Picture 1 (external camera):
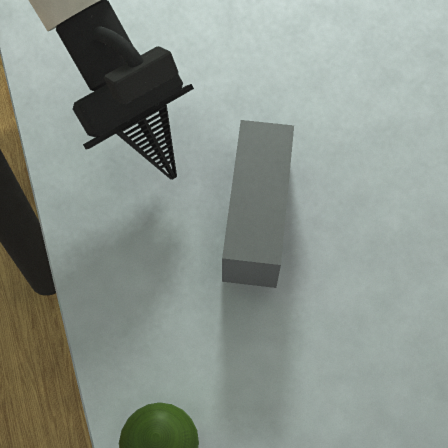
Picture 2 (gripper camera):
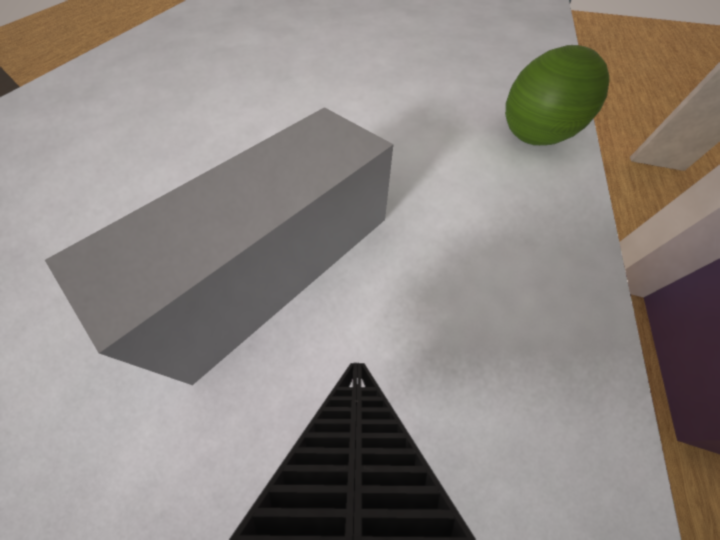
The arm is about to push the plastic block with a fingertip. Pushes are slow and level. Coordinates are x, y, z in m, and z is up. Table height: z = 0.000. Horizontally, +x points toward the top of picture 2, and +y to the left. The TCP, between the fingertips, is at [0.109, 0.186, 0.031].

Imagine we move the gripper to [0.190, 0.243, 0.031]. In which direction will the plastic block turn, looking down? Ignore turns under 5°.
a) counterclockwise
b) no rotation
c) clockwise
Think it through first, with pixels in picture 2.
The push goes from [357, 369] to [260, 226].
In picture 2, it goes mostly up.
The center of mass is at [264, 234].
The push's line passes through the center of mass.
Pushing up, through the center of mass, slides it with almost no turn.
Answer: b
